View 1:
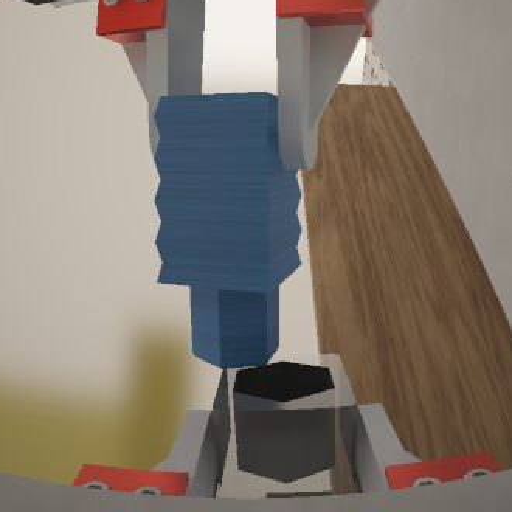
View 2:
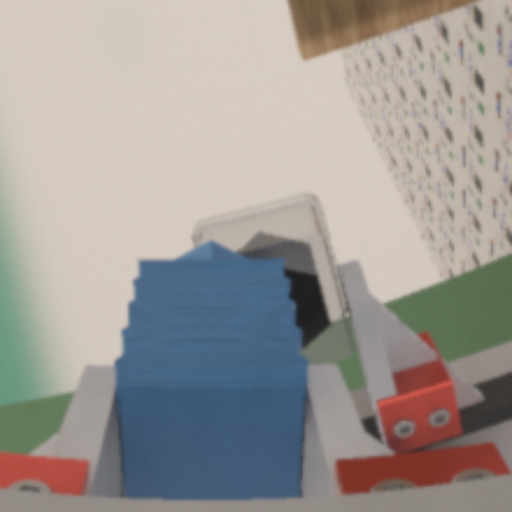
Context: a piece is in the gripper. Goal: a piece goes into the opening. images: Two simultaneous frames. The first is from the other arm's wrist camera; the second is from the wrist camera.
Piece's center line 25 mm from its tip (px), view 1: (234, 245)
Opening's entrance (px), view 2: (275, 313)
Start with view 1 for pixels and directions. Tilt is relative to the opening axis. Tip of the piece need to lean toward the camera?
Yes
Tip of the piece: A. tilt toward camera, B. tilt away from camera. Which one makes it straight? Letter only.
A
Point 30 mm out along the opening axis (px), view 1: (278, 237)
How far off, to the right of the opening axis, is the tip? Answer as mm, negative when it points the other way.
-9.7
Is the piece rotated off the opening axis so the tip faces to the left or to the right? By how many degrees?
1° left
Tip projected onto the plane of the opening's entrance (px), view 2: (211, 279)
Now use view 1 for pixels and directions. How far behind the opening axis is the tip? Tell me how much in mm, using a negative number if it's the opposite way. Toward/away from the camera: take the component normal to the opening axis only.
10.9
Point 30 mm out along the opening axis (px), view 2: (284, 389)
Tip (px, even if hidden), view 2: (211, 284)
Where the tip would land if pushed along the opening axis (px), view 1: (237, 363)
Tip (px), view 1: (236, 353)
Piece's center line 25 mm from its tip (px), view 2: (211, 347)
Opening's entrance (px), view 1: (283, 379)
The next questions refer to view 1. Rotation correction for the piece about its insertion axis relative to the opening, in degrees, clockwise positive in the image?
-15
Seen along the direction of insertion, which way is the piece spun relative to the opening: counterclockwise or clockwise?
It's spun clockwise.
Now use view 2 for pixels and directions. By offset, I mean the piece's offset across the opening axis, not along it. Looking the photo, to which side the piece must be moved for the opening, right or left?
Right
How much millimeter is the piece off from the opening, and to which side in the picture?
12.4 mm to the left
